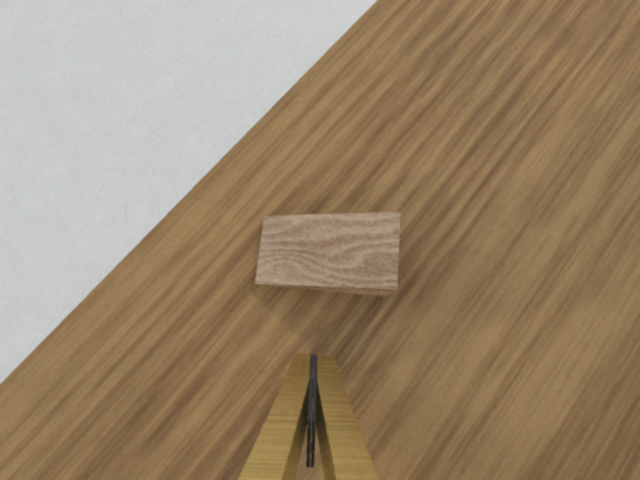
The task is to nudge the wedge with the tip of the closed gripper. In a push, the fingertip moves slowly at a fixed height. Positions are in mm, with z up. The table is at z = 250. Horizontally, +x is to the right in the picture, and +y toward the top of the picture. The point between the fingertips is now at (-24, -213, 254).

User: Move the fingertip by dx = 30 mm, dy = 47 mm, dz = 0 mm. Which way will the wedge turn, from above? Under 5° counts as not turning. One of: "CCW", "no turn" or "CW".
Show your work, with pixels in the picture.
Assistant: The push goes from (313, 373) to (384, 255).
In the picture, it goes mostly up.
The center of mass is at (341, 253).
The push's line passes right of the center of mass.
Pushing up, right of the center of mass, turns it counterclockwise.
Answer: CCW

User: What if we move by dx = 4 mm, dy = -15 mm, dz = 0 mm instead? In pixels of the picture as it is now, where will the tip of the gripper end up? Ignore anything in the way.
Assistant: (323, 415)

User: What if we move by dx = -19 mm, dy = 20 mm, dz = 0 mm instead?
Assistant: (267, 322)

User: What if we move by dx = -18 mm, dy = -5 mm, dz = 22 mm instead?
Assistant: (259, 394)
